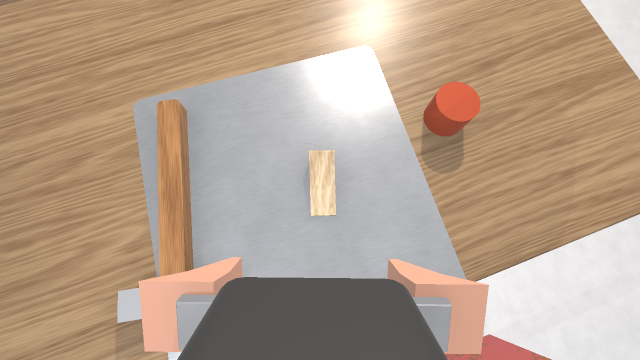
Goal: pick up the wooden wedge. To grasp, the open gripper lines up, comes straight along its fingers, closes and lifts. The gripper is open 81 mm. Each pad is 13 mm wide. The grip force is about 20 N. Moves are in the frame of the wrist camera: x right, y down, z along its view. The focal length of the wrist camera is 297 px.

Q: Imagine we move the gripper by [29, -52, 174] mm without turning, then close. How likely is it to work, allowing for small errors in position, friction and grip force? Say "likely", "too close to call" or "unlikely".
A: likely

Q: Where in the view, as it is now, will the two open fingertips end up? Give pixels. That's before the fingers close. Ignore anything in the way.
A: [307, 177] and [378, 178]

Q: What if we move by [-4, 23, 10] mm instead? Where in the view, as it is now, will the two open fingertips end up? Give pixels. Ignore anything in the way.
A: [240, 301] and [377, 302]

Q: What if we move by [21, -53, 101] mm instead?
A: [294, 174] and [384, 176]

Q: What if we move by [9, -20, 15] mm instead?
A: [263, 226] and [397, 228]

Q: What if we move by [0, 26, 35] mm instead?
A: [255, 290] and [376, 292]

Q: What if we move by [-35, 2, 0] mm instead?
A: [179, 272] and [325, 273]

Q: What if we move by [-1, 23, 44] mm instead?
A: [257, 281] and [372, 283]

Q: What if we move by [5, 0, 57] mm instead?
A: [269, 245] and [377, 246]

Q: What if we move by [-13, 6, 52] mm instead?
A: [243, 254] and [354, 255]
